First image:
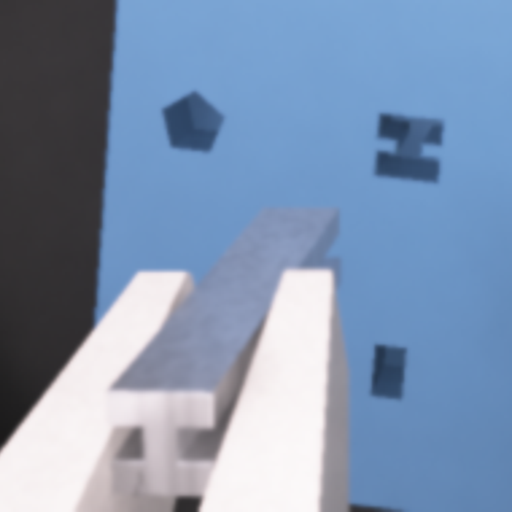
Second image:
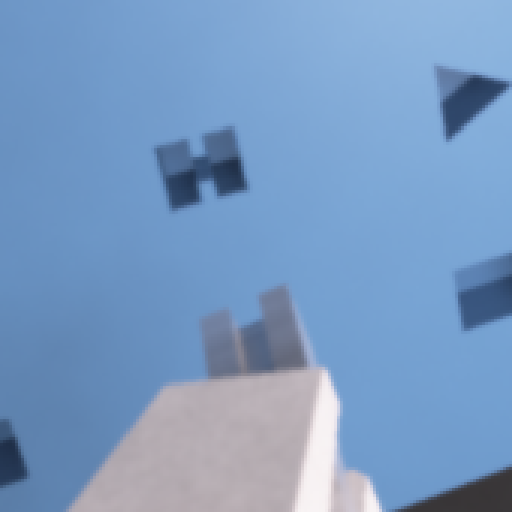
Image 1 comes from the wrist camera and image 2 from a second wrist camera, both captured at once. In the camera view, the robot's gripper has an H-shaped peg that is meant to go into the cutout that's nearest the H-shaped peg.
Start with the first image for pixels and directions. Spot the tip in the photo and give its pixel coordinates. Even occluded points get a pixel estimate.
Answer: (302, 244)

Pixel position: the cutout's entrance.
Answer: (408, 148)

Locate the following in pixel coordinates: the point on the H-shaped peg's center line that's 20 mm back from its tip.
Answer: (232, 344)

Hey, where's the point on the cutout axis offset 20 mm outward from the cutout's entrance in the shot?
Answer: (373, 206)

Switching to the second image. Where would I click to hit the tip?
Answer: (256, 332)

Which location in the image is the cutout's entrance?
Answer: (201, 169)

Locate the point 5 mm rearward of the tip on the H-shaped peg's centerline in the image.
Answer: (264, 368)

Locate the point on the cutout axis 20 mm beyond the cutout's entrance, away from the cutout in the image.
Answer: (220, 268)

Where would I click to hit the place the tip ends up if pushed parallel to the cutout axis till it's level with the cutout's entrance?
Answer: (215, 138)

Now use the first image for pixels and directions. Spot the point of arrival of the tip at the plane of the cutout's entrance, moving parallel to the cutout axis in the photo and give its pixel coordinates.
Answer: (384, 129)

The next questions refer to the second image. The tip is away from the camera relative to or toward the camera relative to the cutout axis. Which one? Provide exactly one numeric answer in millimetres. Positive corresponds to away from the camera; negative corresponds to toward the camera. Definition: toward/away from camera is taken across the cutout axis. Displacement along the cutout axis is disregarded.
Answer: -3.6

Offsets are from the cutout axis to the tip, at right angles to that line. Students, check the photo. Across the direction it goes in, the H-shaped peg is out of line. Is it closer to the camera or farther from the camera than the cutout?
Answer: Closer

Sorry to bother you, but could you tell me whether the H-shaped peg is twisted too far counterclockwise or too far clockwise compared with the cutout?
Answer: Counterclockwise

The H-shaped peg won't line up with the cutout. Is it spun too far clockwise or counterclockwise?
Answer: It's spun 6° too far counterclockwise.

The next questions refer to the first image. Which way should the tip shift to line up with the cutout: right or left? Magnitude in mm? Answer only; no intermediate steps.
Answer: 3.3 mm right

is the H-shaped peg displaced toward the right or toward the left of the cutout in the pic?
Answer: toward the left
